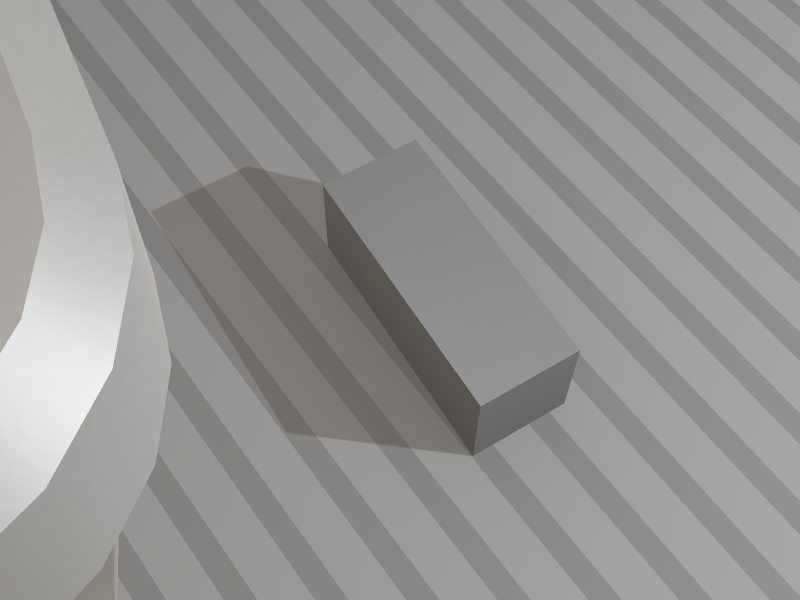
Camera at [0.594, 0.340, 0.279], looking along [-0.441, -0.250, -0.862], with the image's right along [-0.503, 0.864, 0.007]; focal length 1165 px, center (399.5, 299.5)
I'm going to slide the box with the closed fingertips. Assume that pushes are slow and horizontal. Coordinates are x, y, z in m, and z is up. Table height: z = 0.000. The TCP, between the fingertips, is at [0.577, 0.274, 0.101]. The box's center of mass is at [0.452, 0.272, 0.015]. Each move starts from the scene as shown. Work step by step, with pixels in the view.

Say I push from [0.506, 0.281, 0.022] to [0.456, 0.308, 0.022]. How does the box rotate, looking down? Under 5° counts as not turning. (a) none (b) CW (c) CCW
Center of mass: [443, 294]
Path: [367, 463] to [561, 354]
Looking along the push, its line passes 0.033 m right of the center of mass.
Pushing on the right turns it counterclockwise.
Answer: c

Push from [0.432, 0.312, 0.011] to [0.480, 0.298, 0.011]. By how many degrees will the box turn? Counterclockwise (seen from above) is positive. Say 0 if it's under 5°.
Center of mass: [443, 294]
Path: [609, 312] to [478, 431]
Looking along the push, its line passes 0.033 m left of the center of mass.
Pushing on the left turns it clockwise.
Answer: -40
